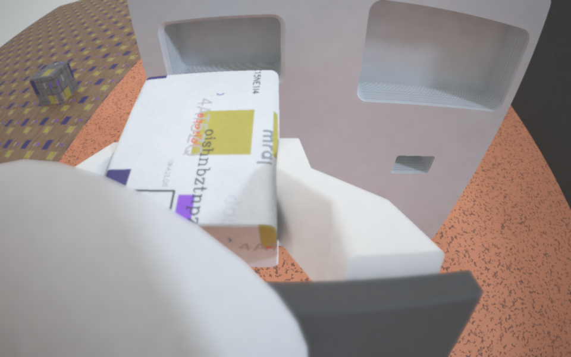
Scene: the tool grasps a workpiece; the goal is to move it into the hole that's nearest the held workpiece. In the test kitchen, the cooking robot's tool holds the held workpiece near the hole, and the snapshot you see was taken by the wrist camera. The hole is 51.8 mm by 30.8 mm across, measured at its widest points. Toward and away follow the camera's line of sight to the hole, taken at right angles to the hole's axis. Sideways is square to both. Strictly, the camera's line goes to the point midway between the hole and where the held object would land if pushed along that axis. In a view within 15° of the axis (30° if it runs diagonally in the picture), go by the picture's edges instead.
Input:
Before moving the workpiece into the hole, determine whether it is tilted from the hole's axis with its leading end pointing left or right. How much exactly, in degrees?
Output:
Left, 3°

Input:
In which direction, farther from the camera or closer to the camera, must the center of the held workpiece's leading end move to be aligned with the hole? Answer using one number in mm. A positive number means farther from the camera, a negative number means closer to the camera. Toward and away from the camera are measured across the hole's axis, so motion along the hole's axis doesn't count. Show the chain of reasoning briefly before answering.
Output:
Leading end at (214, 102), hole at (221, 52)
Gap along the axis ≈ 26.0 mm
Pushed straight in, it lands at (224, 70)
Its miss has a component of 16.0 px farther from the camera
Scale that way ≈ 1.93 px/mm
Offset = 16.0 / 1.93 = 8.3 mm
So: -8.3

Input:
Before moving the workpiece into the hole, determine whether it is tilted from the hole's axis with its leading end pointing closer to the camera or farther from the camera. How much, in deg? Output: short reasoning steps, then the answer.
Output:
Leading end at (214, 102)
50 mm back along its center line: (191, 216)
If it were straight, that would be at (186, 205)
The difference has a component of 10.0 px farther from the camera
At about 1.92 px/mm, that's 10.0 / 1.92 = 5.2 mm
Its tail end leans asin(5.2 / 50) = 6° that way, so its leading end points closer to the camera
So: Closer, 6°

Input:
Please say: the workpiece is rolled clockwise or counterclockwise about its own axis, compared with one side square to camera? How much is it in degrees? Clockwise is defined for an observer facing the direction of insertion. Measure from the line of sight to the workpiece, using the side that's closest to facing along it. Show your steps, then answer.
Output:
Across its leading end, its midline runs from (155, 105) to (277, 100)
Square to the camera, that would run from (153, 90) to (274, 115)
So it's rolled about 19° counterclockwise
So: Counterclockwise, 19°

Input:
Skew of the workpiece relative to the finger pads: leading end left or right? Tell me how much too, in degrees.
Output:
0°

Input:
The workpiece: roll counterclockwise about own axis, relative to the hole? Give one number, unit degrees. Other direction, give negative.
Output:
0

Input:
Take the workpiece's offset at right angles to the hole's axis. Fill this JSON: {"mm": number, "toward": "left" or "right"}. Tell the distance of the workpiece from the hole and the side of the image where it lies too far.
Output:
{"mm": 3.6, "toward": "right"}

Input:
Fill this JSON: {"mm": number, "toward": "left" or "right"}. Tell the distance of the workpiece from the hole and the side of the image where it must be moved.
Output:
{"mm": 3.6, "toward": "left"}

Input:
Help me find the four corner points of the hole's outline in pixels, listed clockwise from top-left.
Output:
(160, 26), (280, 18), (281, 81), (173, 85)

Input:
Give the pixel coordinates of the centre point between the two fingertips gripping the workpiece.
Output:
(201, 170)

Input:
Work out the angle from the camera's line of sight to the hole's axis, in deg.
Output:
27°

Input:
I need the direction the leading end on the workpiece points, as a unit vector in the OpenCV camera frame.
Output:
[-0.01, -0.82, 0.57]

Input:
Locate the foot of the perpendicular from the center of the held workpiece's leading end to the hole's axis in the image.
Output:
(210, 82)
